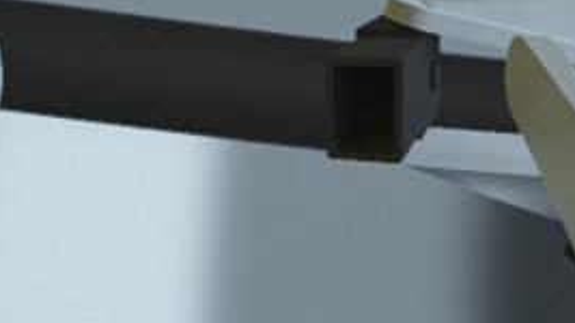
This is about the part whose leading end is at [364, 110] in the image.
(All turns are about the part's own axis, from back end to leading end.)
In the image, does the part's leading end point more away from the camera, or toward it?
toward
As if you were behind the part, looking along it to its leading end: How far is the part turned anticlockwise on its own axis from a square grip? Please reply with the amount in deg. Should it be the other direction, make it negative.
-18
